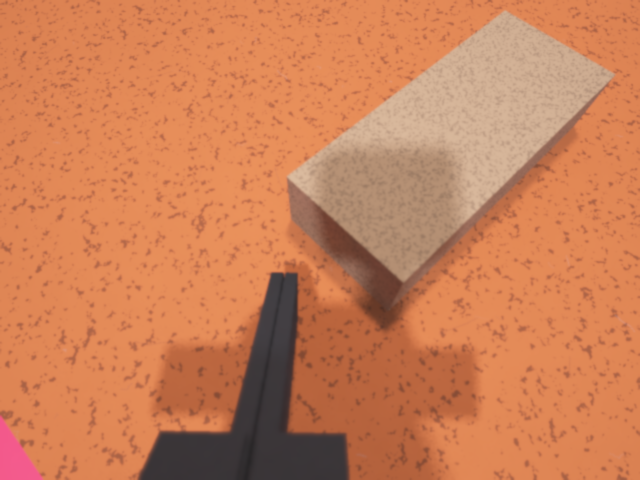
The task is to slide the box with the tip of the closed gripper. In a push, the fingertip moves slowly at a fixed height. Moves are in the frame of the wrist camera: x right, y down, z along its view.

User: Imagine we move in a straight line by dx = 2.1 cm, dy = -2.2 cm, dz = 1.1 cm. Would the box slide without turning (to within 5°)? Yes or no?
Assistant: Yes
